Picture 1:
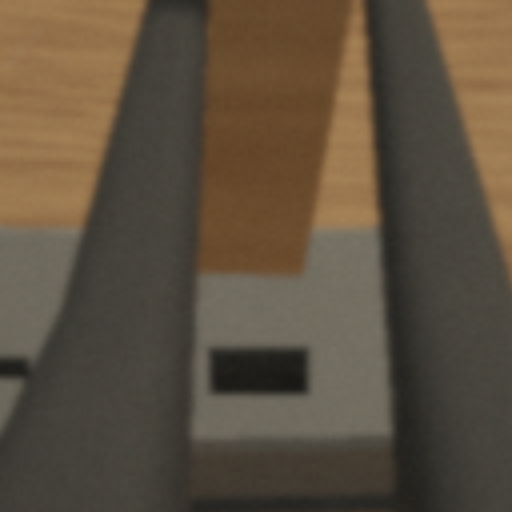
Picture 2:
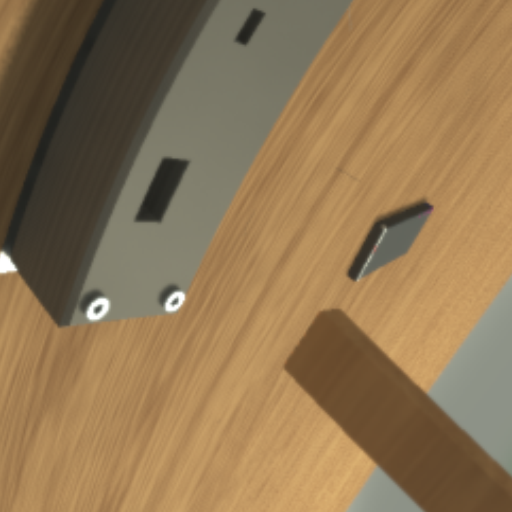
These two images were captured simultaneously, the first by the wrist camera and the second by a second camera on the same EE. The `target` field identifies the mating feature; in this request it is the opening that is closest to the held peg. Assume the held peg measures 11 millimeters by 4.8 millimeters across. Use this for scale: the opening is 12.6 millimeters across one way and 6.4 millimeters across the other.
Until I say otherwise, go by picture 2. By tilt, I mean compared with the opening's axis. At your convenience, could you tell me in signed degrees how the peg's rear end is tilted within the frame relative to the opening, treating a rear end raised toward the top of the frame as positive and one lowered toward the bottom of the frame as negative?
-3°
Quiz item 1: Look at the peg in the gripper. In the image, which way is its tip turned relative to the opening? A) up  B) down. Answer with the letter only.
A
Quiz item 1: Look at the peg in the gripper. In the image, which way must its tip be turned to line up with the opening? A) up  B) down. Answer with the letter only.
B
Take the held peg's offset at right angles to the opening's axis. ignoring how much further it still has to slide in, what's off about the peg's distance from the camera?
it's too close
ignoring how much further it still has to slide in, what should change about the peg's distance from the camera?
make it farther
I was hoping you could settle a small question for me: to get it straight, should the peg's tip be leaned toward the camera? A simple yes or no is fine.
No
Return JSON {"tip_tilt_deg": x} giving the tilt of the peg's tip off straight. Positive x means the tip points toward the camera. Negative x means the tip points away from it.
{"tip_tilt_deg": 3}
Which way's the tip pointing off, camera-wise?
Toward the camera.
